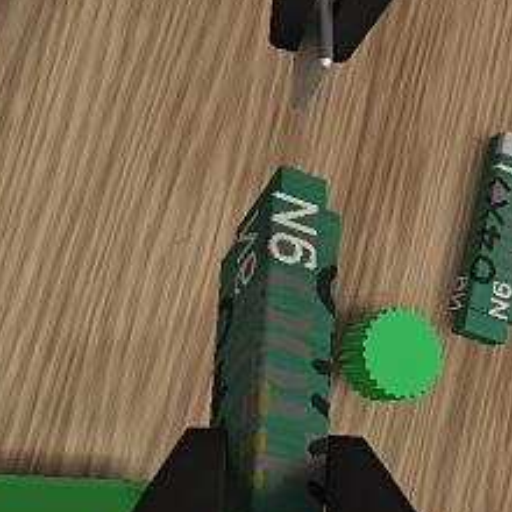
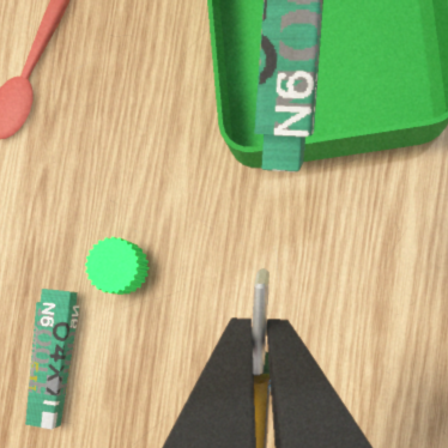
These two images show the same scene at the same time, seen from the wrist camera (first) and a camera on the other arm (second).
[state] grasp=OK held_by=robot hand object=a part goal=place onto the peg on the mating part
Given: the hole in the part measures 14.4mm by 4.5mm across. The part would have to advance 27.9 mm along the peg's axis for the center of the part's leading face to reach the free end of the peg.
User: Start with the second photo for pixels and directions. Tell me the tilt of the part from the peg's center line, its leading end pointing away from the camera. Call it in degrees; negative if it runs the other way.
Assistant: -1

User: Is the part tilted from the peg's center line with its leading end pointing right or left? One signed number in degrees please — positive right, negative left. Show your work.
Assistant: Leading end at (283, 166)
30 mm back along its center line: (293, 31)
If it were straight, that would be at (292, 30)
The difference has a component of 0.9 px right
At about 4.45 px/mm, that's 0.9 / 4.45 = 0.2 mm
Its back end leans asin(0.2 / 30) = 0° that way
=> 0

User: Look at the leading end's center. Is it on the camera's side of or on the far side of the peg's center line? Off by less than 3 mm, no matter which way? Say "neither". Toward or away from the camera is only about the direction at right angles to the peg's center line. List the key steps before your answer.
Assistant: The second photo: leading end at (283, 166), peg at (262, 275)
The first photo: leading end at (280, 205), peg at (311, 88)
Let g be the gap along the axis, d the offset away from the second photo's camera, and s the offset to the right in the second photo
s ≈ 3.9 mm
In the second photo it looks 27.3 mm out along the axis: 0.94 g + 0.35 d - 0.01 s = 27.3
In the first photo it looks 19.4 mm out along the axis: 0.64 g + 0.71 d - 0.27 s = 19.4
Solving: g = 27.6 mm, d = 3.9 mm
=> far side

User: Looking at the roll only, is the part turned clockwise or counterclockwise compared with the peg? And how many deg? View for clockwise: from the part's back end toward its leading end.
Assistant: clockwise, 4°

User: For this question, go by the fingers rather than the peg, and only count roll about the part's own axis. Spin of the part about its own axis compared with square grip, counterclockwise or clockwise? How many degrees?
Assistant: clockwise, 22°

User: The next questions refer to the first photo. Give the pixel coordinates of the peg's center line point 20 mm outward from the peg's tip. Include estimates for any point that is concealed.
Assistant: (309, 165)

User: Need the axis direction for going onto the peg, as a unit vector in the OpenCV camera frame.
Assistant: [0.06, -0.82, 0.56]

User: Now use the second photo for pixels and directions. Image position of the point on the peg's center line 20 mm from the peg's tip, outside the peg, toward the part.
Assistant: (266, 200)

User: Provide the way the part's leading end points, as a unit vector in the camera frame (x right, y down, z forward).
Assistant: [-0.03, 0.94, 0.35]

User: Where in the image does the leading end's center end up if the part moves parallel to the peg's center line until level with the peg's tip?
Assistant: (277, 272)

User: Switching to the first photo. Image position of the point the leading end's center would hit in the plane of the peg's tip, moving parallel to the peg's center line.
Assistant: (285, 96)
